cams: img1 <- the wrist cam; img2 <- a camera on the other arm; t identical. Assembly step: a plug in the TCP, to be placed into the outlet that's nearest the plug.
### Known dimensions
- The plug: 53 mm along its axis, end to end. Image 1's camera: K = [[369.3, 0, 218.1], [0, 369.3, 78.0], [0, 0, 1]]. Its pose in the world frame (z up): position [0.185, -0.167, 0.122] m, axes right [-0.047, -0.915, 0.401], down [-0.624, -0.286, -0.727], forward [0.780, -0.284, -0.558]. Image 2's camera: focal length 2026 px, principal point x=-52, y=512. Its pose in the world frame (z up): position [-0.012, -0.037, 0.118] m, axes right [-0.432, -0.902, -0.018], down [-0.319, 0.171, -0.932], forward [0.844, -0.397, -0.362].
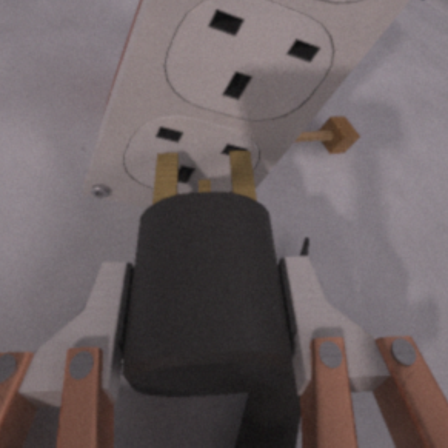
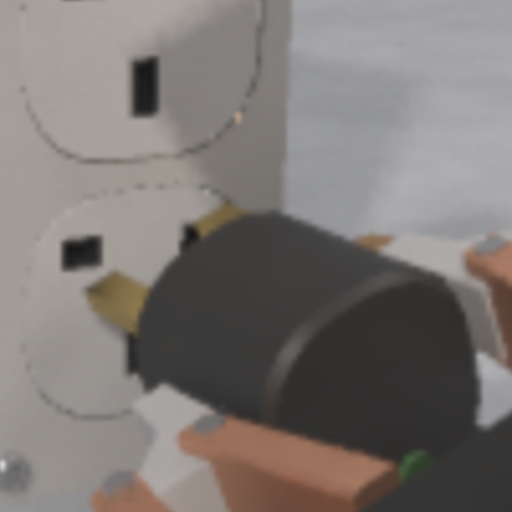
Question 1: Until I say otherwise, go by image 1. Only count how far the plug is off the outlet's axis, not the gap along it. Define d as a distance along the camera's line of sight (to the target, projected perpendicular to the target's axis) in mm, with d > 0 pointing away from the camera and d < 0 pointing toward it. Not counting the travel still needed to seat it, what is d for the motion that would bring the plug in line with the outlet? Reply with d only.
-1.8
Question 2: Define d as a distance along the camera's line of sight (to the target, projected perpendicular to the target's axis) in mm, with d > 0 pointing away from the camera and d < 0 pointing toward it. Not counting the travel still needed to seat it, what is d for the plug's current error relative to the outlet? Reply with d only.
1.8
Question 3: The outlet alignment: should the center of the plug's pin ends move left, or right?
left
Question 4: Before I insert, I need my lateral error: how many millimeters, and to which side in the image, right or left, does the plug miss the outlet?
4.0 mm, right
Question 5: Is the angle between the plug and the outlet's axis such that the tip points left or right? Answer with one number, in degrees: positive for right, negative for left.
0
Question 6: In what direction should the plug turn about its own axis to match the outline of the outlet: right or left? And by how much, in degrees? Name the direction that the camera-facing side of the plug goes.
23° right
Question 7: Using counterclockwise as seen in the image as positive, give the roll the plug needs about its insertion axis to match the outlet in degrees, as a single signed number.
-23
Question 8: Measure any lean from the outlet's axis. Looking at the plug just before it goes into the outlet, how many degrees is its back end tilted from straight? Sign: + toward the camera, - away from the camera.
-3°
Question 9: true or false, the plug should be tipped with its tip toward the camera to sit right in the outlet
false
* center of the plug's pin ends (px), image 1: x=204, y=172
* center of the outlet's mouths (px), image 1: x=191, y=161
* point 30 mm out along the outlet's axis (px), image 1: x=190, y=251
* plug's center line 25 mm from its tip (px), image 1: x=205, y=250
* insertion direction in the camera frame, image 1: [-0.05, -0.62, 0.78]
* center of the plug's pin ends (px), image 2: x=174, y=304
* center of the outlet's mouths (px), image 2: x=141, y=302
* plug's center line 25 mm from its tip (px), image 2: x=263, y=350
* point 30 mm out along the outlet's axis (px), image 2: x=243, y=348
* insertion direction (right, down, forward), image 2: [-0.43, -0.32, 0.84]
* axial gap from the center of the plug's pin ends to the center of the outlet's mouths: 3.1 mm
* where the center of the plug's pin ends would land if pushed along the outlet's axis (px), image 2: x=164, y=299
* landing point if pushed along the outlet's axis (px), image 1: x=204, y=164
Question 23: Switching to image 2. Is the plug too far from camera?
Yes
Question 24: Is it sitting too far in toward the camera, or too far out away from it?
Too far out away from it
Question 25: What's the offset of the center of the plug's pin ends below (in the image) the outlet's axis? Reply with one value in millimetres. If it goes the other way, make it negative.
-1.9
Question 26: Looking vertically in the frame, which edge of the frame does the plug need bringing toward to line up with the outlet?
The bottom edge
